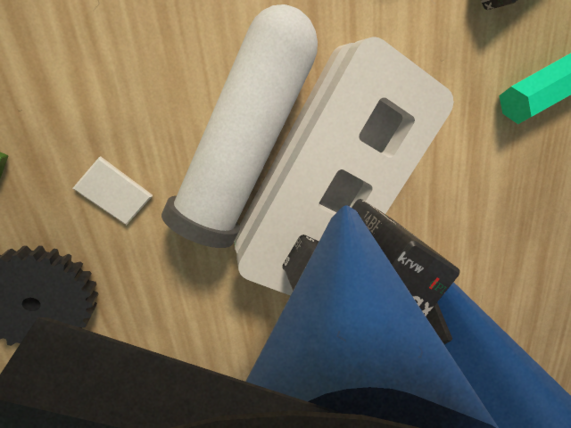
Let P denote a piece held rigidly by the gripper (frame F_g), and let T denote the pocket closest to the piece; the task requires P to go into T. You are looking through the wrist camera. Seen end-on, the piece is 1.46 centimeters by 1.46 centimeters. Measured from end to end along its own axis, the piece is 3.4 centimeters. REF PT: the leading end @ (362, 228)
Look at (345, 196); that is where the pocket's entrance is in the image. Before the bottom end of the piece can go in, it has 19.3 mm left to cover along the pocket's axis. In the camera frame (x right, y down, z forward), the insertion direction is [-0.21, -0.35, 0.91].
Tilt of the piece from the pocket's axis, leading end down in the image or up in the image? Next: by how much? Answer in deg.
3° down
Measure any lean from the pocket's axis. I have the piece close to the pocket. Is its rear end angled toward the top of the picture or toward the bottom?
Top
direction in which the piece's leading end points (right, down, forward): [-0.12, -0.30, 0.95]
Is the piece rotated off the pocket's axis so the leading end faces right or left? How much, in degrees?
5° right
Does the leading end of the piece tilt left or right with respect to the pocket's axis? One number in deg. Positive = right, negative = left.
5
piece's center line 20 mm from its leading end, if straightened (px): (395, 260)
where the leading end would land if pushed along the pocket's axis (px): (340, 207)
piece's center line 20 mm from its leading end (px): (389, 256)
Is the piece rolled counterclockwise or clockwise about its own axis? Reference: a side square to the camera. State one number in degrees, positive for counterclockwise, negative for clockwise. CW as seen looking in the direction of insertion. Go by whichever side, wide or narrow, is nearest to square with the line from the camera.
12
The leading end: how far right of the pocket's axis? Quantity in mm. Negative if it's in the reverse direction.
-1.8
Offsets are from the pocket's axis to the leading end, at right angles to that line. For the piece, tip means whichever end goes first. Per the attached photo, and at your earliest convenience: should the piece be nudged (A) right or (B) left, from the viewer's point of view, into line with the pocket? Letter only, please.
A
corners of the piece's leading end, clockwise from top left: (358, 199), (391, 221), (366, 255), (333, 235)
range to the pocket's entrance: 12.2 cm
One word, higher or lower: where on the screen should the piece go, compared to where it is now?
higher
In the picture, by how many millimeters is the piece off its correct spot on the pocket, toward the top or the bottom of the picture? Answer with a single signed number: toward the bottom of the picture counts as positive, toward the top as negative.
+3.8 mm
